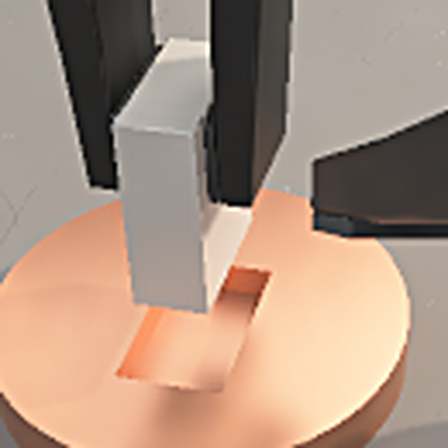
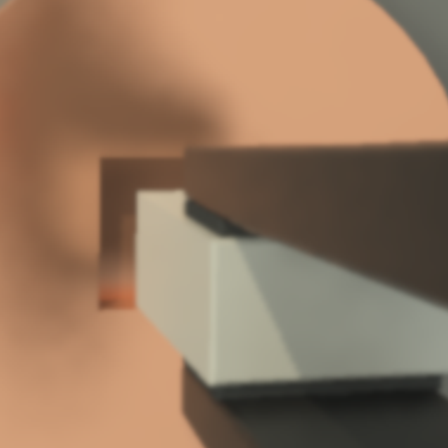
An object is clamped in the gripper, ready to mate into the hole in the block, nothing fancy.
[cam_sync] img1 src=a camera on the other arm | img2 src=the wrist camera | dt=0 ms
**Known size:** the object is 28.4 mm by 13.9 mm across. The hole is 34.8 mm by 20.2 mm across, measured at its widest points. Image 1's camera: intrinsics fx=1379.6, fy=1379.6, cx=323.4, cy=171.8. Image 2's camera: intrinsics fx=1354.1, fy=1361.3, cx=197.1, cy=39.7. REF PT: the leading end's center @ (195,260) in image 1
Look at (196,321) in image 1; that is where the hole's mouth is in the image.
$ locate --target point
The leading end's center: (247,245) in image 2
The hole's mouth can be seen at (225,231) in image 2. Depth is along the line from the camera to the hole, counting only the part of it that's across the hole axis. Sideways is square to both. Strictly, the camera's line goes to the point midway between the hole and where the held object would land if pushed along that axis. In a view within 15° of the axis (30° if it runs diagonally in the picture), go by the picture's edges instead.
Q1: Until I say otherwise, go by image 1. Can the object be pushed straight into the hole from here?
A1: Yes. It's lined up and straight, so push it straight in.

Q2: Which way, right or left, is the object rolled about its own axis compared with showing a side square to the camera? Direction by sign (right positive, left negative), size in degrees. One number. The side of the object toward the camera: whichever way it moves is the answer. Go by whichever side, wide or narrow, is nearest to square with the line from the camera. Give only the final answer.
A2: -21
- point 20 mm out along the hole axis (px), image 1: (189,239)
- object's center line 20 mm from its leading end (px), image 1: (188,173)
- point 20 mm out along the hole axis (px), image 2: (267,255)
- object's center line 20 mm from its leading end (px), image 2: (295,273)
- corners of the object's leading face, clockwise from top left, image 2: (139,194), (352,191), (350,293), (138,301)
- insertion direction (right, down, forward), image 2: [-0.23, -0.01, 0.97]
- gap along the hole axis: 14 mm
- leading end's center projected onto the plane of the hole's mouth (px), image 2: (219,228)
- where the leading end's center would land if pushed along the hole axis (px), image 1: (200,318)

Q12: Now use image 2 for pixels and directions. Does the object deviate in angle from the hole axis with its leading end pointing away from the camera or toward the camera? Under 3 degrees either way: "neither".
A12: neither
